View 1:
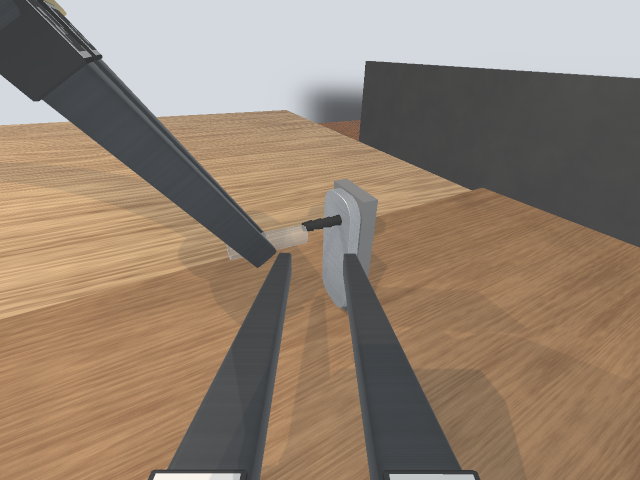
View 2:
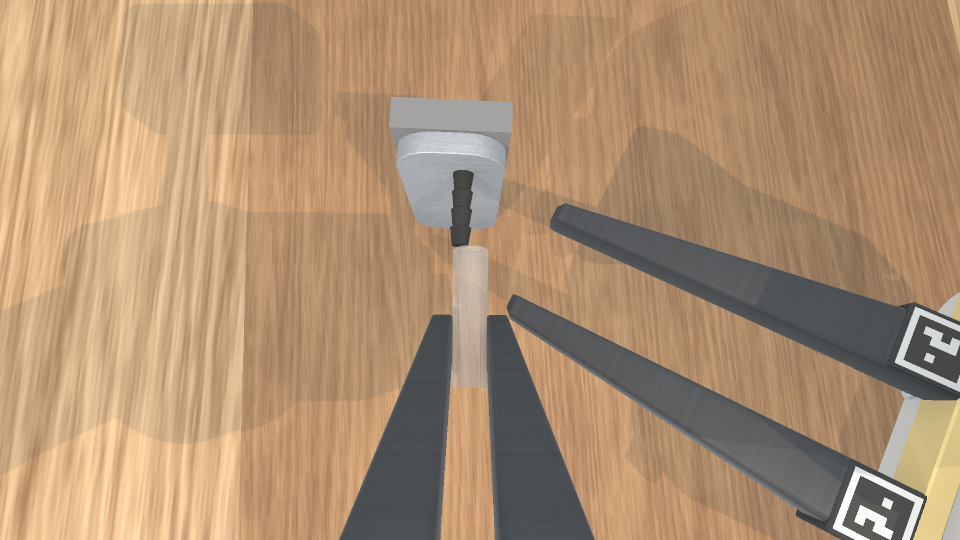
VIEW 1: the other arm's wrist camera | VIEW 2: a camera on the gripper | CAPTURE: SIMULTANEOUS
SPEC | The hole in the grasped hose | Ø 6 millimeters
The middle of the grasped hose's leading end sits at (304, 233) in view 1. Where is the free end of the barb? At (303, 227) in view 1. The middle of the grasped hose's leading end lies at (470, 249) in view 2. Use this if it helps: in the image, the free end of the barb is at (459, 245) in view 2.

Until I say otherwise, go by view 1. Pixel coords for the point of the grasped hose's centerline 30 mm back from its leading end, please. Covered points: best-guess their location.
(243, 246)
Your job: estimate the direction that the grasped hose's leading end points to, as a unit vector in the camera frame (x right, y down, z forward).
[0.89, -0.18, 0.42]
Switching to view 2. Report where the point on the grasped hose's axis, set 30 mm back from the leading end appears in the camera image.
(469, 362)
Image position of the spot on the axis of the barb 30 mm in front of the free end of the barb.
(454, 360)
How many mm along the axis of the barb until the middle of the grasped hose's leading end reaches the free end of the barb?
0.3 mm
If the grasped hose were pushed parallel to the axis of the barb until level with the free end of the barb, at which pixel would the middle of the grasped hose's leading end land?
(470, 247)
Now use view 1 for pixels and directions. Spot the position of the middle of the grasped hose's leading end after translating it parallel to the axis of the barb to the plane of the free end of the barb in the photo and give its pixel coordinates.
(305, 233)
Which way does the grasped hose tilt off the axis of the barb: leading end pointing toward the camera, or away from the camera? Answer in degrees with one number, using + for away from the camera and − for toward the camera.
2
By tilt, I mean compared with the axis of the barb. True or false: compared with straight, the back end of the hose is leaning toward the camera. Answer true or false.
true
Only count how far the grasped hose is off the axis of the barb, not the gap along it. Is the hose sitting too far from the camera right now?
No
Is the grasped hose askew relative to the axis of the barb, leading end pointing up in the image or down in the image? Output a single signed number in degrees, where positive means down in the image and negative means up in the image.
0
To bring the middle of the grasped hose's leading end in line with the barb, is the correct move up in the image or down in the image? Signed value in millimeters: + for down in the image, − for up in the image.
-3.3
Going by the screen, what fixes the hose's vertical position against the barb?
Bring it higher
